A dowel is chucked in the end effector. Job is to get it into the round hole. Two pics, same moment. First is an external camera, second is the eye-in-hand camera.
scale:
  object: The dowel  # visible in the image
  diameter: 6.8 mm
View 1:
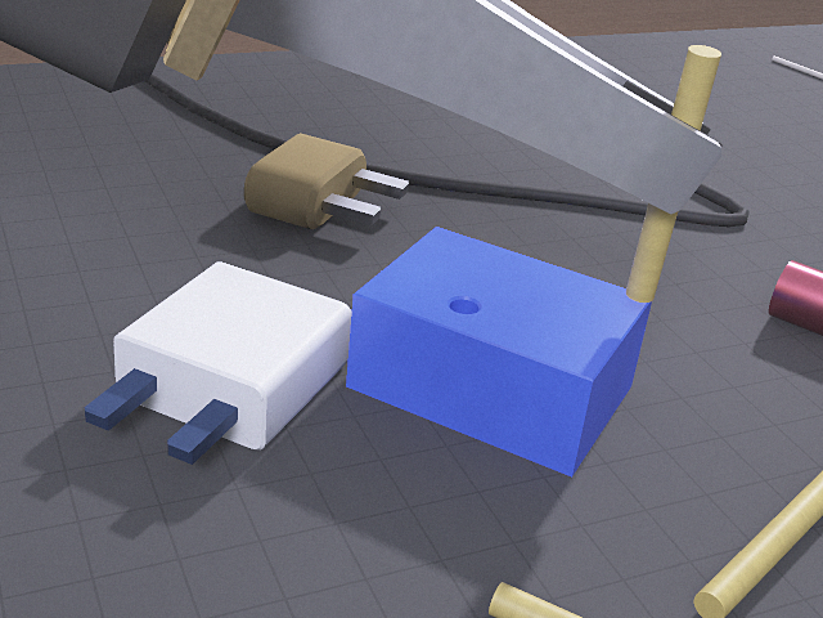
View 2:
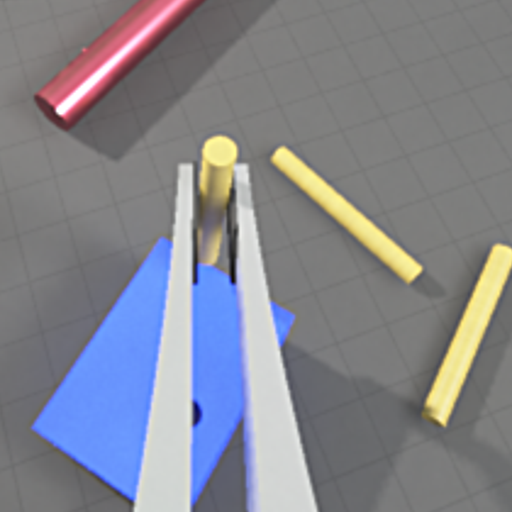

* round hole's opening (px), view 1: (464, 304)
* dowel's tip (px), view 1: (639, 294)
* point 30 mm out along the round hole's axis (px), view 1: (480, 191)
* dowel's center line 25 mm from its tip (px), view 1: (664, 201)
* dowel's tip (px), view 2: (205, 254)
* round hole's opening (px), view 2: (188, 413)
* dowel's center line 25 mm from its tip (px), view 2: (210, 218)
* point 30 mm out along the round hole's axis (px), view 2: (188, 392)
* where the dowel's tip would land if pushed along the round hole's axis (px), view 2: (205, 263)
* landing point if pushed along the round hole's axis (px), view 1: (633, 322)
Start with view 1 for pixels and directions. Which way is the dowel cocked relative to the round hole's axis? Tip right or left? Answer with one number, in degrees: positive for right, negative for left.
-1
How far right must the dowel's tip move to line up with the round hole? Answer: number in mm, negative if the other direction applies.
-40.2
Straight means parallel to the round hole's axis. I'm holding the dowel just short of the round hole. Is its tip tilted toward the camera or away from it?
Away from the camera.
